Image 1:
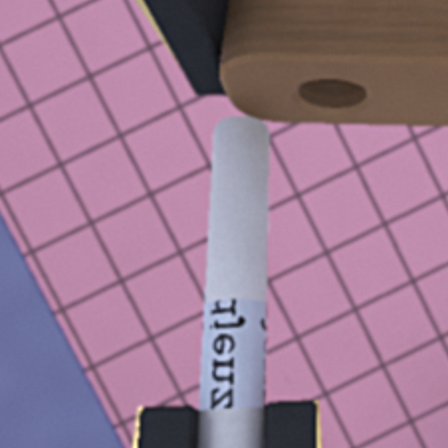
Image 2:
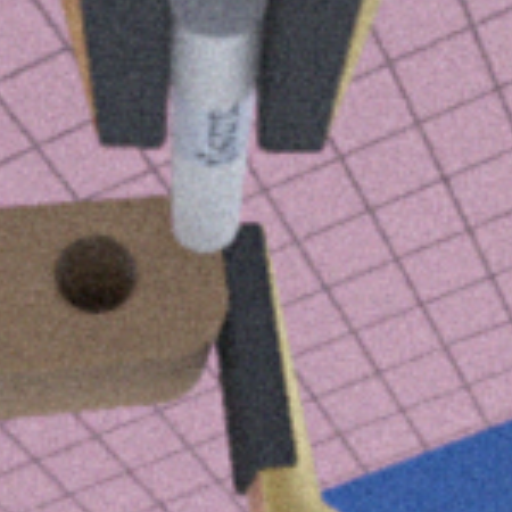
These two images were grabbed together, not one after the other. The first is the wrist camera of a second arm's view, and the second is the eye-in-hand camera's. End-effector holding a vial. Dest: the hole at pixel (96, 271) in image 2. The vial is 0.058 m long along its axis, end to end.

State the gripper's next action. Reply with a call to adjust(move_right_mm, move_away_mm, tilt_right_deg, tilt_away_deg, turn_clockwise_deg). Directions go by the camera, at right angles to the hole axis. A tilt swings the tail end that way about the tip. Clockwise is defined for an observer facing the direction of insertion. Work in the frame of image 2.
adjust(-13.3, -7.8, 4, 0, 0)
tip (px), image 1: (242, 126)
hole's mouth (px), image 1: (332, 98)
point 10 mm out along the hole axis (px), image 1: (328, 155)
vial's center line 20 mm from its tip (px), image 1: (238, 245)
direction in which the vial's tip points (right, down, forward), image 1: [-0.05, -0.92, 0.40]
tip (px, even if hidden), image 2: (204, 223)
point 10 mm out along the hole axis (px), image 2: (96, 246)
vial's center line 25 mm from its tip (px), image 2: (208, 145)
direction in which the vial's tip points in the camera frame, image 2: [-0.02, 0.39, 0.92]
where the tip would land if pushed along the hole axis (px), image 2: (202, 231)
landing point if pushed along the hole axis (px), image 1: (244, 108)
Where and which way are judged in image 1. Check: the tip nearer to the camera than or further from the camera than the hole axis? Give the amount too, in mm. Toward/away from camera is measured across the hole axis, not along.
further, 6 mm
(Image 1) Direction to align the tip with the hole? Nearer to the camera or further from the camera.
nearer
